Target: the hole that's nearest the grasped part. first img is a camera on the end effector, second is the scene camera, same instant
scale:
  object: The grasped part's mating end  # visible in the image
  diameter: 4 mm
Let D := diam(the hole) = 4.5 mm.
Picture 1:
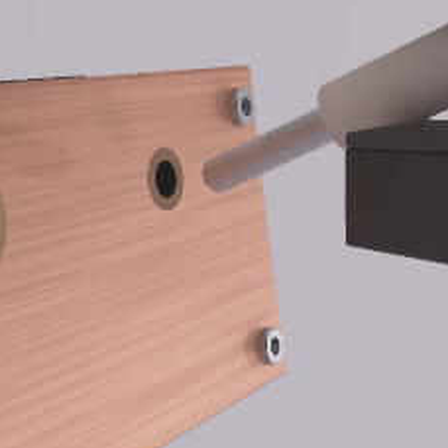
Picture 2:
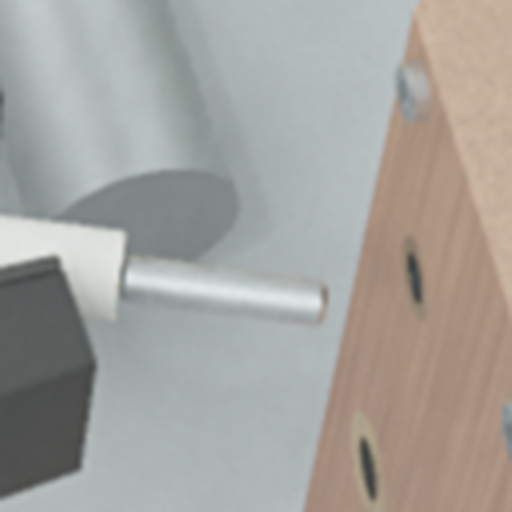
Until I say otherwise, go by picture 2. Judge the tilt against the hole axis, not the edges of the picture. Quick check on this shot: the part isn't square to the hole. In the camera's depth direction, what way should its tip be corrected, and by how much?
Away from the camera, 10°
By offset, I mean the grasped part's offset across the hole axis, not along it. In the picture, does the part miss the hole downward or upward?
It misses downward in the picture.
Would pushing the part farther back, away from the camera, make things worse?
Yes
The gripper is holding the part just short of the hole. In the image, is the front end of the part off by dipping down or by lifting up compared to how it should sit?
down
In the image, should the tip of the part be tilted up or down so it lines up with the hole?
up
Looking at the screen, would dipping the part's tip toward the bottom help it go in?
No
